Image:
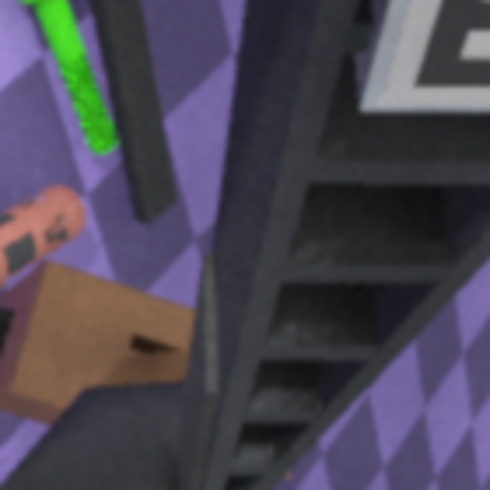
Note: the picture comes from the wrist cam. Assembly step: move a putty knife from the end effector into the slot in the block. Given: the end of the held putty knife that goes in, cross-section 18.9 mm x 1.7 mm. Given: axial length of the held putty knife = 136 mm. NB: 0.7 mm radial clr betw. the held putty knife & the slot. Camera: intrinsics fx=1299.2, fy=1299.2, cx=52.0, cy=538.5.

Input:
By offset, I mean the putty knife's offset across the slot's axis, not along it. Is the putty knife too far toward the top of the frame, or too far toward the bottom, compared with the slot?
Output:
Too far toward the top
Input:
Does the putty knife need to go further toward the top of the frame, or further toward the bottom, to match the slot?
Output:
Further toward the bottom
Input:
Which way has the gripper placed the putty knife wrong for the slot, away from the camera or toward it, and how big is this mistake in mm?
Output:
Toward the camera, 1.6 mm.
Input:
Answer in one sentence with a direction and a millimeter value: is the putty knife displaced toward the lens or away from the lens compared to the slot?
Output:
It is displaced 1.6 mm toward the lens.
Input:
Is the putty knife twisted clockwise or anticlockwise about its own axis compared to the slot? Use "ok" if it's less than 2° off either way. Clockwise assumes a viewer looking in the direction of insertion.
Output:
Anticlockwise
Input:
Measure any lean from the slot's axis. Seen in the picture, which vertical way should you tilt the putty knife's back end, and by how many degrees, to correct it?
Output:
Up, 8°
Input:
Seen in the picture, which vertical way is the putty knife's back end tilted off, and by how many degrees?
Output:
Down, 8°
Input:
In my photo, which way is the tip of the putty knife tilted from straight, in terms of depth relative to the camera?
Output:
Away from the camera
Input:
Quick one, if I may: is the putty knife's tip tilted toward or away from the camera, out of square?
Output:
Away
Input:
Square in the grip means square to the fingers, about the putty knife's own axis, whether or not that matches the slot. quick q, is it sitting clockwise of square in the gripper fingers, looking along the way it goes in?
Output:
no
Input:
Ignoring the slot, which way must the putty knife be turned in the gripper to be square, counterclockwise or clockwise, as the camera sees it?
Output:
It must be turned clockwise in the gripper.
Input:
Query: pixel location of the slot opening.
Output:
(180,357)
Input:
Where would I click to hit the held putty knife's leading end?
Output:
(175,353)
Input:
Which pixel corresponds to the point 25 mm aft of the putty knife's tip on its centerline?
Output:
(160,378)
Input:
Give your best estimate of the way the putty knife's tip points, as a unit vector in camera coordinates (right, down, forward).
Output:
[0.19, -0.30, 0.93]
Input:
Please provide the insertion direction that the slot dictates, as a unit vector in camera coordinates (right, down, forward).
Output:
[-0.17, -0.08, 0.98]
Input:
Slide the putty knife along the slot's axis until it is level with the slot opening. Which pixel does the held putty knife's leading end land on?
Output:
(171,354)
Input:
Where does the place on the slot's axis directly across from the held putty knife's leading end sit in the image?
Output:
(184,356)
